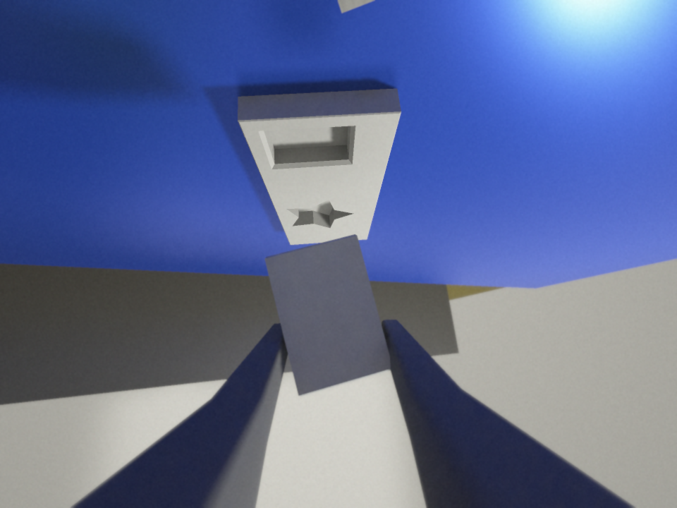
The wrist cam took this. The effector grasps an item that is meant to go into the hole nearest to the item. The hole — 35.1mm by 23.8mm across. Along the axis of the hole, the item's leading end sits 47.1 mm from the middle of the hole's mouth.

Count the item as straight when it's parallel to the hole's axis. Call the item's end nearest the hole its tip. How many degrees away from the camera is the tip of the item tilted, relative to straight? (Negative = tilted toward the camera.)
-12°

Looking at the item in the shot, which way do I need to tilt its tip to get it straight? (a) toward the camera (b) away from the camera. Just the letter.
b

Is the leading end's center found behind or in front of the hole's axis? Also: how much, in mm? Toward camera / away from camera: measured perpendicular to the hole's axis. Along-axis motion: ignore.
4.4 mm in front

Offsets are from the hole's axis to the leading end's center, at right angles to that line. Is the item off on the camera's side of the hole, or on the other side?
the camera's side

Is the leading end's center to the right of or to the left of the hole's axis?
left

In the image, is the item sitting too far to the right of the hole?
No

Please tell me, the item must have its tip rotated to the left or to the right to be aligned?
To the right.

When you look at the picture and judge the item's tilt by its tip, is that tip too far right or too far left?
The tip is too far left.

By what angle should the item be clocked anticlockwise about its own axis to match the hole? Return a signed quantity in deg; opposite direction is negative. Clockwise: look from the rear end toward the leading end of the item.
0

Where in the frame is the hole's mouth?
x=310, y=149

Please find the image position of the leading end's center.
x=312, y=248

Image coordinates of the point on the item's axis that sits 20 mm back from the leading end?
x=325, y=299

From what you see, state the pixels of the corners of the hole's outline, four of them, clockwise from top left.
x=263, y=133, x=351, y=128, x=348, y=162, x=274, y=167

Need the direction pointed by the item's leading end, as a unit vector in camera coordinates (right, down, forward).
[-0.26, -0.96, 0.07]

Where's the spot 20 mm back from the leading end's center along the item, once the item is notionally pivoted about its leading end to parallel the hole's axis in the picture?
x=315, y=300

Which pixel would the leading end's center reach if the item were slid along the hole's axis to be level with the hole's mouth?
x=305, y=143

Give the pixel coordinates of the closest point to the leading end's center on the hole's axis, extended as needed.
x=316, y=251
